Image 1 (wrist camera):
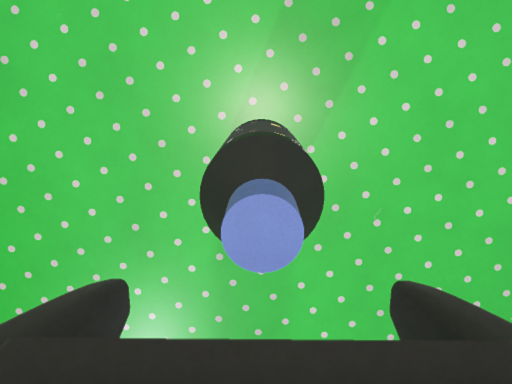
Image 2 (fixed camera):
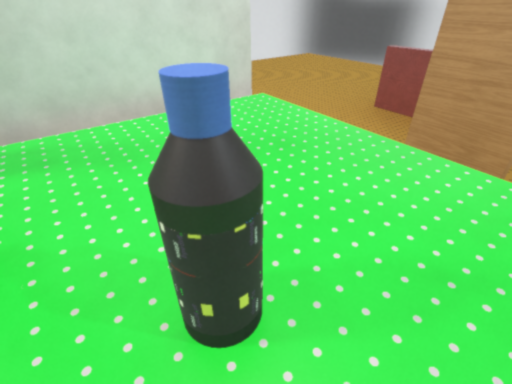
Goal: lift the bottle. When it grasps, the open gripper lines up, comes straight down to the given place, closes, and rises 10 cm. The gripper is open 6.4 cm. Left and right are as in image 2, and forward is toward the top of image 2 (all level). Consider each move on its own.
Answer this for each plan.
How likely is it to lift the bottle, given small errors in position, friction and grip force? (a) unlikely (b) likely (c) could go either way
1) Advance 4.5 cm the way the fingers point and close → b
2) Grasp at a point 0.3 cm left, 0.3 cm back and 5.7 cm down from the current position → b
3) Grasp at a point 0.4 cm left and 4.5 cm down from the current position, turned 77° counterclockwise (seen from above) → b
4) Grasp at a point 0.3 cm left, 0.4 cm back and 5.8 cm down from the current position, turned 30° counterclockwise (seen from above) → b
